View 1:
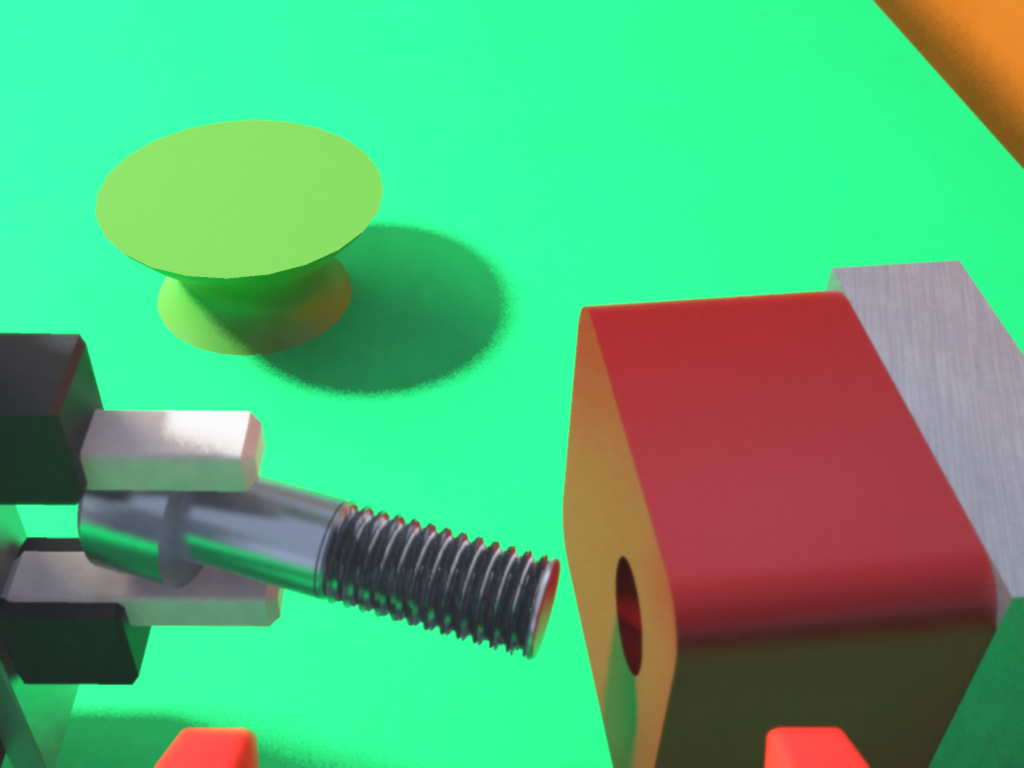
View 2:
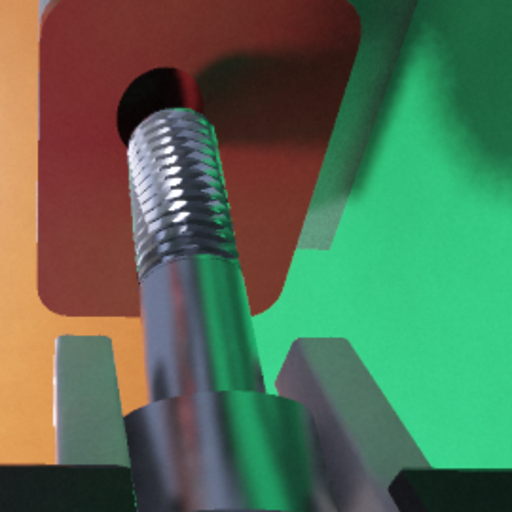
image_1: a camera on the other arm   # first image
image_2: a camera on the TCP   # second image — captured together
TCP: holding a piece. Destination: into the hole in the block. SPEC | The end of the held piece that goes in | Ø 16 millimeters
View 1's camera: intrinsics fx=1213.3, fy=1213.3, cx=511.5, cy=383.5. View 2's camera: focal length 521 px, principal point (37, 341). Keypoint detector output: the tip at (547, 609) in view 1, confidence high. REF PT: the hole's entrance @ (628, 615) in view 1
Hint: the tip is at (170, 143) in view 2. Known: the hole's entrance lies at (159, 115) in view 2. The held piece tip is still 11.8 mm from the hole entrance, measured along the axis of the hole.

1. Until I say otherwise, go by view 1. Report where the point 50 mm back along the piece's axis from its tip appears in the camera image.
(237, 522)
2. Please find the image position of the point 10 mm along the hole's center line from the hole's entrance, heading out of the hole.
(561, 622)
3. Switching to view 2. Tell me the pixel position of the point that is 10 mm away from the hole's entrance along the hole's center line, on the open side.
(170, 127)
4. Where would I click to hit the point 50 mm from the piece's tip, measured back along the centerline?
(203, 386)
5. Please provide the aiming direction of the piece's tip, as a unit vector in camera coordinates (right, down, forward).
[0.04, -0.86, 0.51]
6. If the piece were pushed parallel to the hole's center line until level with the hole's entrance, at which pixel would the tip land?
(158, 128)
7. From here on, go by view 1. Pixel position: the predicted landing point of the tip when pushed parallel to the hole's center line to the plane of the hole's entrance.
(625, 602)
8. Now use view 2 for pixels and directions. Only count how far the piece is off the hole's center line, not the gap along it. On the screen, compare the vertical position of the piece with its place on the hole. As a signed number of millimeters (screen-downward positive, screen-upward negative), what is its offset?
+2.5 mm
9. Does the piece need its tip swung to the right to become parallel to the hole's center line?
No
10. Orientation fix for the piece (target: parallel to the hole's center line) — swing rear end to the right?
Yes
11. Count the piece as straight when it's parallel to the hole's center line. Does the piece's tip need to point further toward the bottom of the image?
Yes
